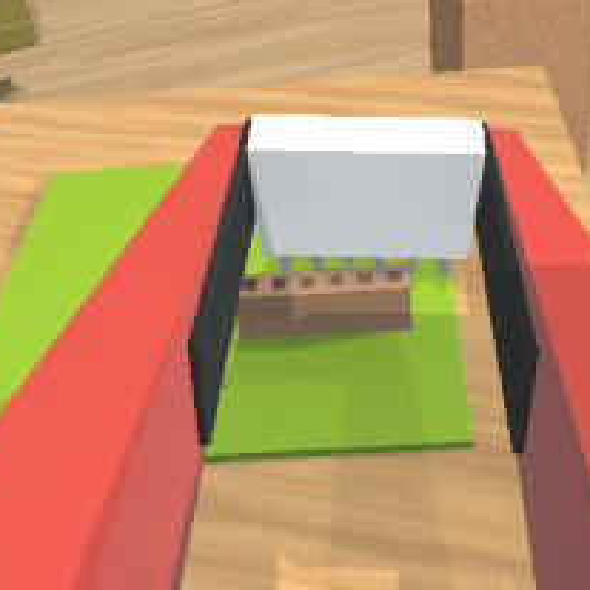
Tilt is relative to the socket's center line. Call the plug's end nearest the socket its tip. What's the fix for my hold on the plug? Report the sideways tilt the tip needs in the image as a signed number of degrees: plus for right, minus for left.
3°
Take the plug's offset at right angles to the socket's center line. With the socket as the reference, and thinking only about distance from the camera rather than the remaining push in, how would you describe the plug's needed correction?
Further from the camera
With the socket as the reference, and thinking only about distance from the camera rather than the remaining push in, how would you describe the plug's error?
Closer to the camera than the target
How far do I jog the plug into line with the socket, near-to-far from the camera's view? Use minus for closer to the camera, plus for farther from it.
+7 mm
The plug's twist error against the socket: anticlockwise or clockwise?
The twist error is clockwise.
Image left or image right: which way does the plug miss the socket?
Image right
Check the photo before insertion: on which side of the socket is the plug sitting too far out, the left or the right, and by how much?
The right, 7 mm
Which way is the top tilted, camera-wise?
Toward the camera.
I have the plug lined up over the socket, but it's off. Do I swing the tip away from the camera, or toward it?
Toward the camera.
